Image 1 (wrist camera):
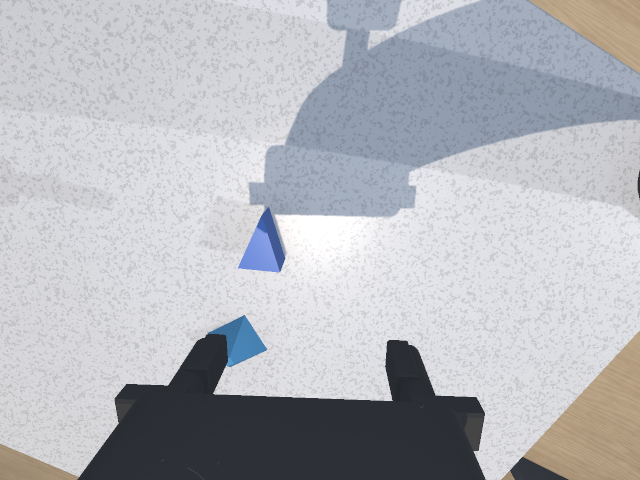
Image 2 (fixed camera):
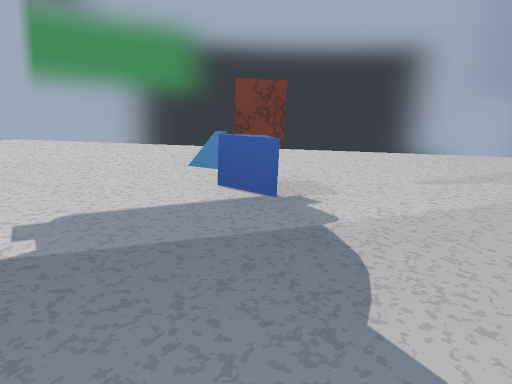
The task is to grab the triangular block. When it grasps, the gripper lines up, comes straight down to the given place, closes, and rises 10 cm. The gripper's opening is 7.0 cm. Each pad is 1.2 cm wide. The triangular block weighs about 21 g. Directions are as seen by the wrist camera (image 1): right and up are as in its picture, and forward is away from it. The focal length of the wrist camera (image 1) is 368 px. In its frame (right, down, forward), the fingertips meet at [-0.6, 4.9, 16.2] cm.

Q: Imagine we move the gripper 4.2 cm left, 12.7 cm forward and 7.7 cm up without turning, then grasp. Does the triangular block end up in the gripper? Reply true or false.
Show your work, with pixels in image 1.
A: Open fingertips: [214, 203] and [303, 205]
Their height above the table: 1.2 cm
Way in: clear.
The fingers overlap it by 2.0 cm from their tips.
Width at the pads: 0.0 cm
Once gripped, the pads press on it about 20° from head-on.
Weight: about 21 g
Center of mass: [263, 246], 2.8 cm horizontally from the middle of where it's gripped
The pads can hold that.
Answer: true
